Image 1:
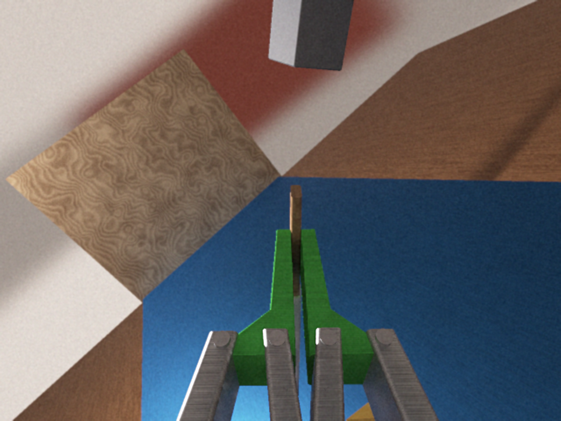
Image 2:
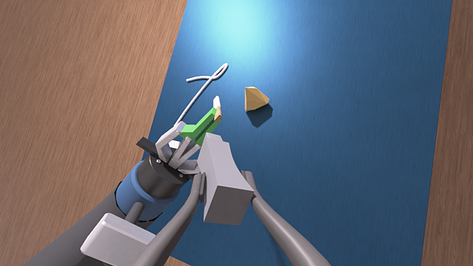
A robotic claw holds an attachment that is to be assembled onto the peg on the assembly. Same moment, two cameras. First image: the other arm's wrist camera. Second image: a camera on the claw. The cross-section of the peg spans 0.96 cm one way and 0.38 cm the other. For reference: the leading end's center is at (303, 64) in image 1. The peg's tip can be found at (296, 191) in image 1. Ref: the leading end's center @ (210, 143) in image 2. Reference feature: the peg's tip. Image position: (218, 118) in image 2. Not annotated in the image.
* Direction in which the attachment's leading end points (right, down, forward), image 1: [-0.11, 0.88, 0.46]
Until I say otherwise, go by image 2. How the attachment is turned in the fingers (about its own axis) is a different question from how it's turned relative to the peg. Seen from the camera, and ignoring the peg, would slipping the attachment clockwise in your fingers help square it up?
No
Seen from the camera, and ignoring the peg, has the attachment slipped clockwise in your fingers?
Yes
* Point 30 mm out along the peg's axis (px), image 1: (297, 105)
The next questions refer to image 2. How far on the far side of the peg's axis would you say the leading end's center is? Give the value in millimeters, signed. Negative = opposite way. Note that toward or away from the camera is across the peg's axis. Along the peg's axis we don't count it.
10.2
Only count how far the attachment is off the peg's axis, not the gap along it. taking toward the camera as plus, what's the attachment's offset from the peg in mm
-10.2 mm
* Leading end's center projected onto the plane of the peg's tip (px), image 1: (300, 209)
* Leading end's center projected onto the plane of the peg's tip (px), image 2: (211, 128)
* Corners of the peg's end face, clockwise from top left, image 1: (290, 185), (300, 184), (302, 197), (291, 197)
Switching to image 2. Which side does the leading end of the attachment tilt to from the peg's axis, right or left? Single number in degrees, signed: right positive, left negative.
-8
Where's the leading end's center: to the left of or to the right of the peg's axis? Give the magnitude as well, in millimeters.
Left, 7.6 mm
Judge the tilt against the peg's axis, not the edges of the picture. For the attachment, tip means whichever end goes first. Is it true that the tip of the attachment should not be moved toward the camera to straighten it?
Yes
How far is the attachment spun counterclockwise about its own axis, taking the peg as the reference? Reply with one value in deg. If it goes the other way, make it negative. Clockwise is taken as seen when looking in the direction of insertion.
21
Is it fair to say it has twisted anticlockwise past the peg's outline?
Yes
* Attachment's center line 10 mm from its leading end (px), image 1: (308, 20)
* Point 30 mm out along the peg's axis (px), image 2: (218, 127)
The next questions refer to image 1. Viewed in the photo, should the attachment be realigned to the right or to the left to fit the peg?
Left
